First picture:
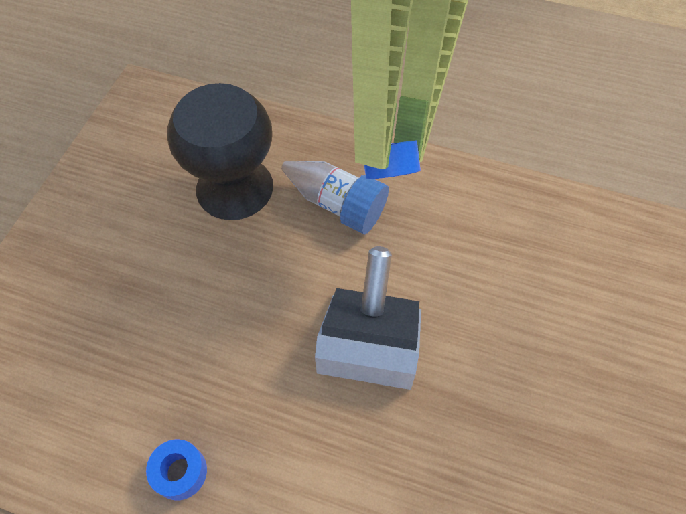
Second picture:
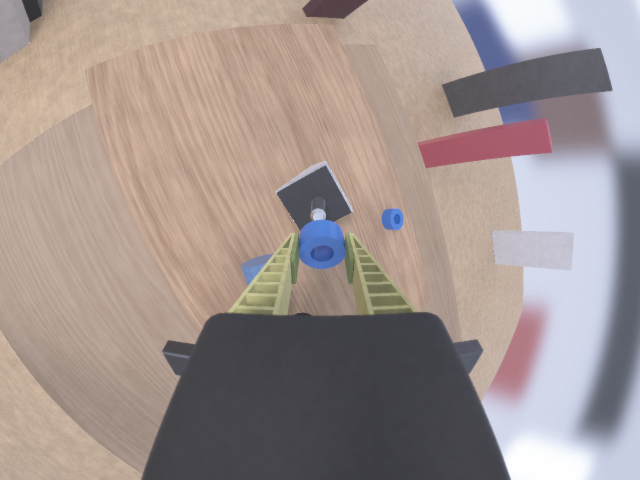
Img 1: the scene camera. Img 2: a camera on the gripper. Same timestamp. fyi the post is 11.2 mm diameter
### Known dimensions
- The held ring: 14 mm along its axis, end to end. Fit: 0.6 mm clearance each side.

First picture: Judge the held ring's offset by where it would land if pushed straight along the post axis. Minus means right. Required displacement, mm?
0.7 mm
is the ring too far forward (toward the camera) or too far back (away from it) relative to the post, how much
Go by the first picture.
too far forward, 3.0 mm
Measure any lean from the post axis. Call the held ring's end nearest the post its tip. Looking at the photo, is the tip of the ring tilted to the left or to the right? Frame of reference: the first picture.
To the right.
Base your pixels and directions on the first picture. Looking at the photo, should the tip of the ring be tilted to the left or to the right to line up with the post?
To the left.
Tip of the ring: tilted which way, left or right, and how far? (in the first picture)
16° to the right
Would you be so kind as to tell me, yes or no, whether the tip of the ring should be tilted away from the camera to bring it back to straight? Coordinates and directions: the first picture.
Yes
